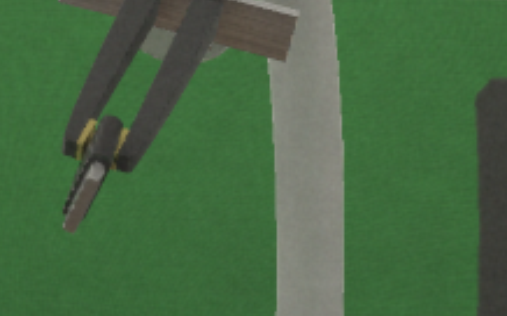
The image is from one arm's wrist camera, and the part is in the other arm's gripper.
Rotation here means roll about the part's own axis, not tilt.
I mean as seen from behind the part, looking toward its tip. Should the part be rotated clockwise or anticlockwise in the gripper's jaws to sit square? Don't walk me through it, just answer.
Clockwise
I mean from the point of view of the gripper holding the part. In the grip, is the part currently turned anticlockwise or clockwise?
Anticlockwise
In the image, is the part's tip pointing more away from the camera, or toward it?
Toward
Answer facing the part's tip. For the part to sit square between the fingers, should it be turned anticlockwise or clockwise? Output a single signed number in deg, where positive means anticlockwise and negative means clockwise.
14
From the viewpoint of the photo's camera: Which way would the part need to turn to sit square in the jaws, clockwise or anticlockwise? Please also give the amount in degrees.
14 deg anticlockwise
